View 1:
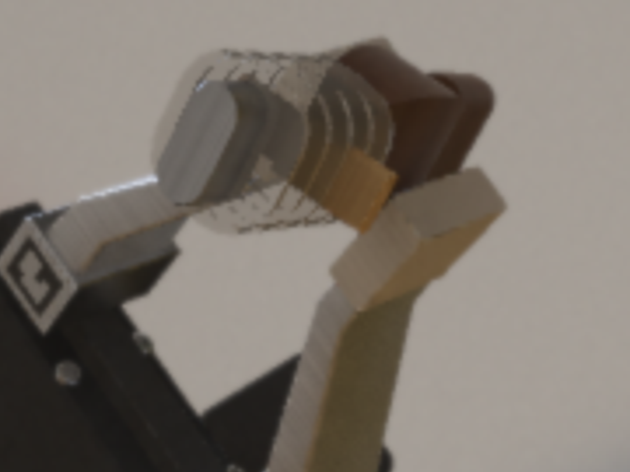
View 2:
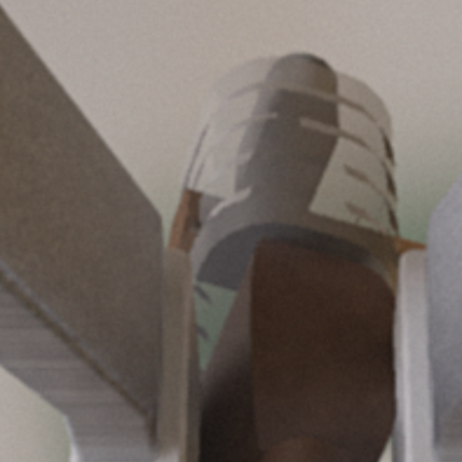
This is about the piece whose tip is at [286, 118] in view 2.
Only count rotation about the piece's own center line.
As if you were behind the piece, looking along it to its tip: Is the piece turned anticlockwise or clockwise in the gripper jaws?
Clockwise
